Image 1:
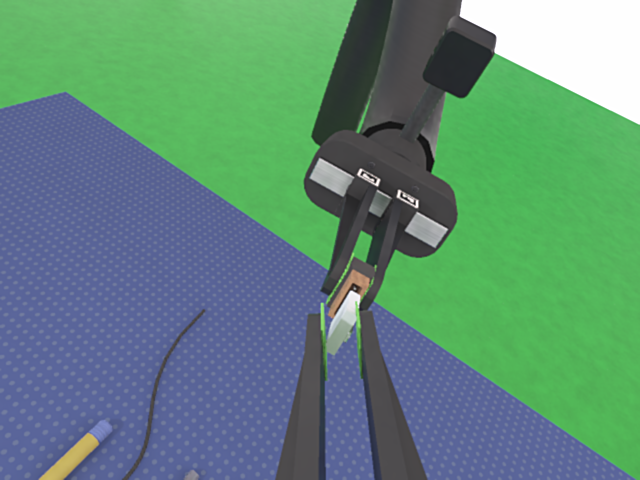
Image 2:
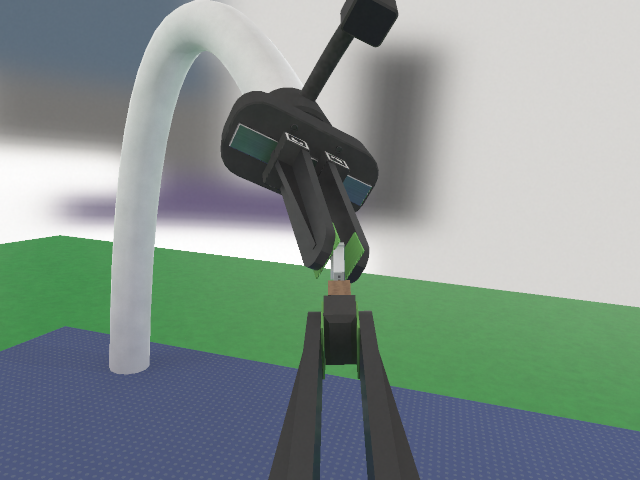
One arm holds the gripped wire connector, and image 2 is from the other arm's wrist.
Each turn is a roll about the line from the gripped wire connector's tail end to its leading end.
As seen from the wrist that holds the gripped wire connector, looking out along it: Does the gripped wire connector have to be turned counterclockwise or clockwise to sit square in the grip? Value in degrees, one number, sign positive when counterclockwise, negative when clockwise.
32
